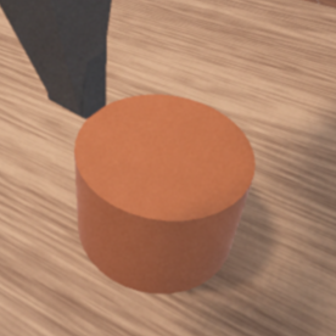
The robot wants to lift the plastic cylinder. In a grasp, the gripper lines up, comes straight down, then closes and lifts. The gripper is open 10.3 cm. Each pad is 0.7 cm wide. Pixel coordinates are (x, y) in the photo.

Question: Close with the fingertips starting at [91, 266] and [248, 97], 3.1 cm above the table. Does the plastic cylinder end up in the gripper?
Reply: Yes
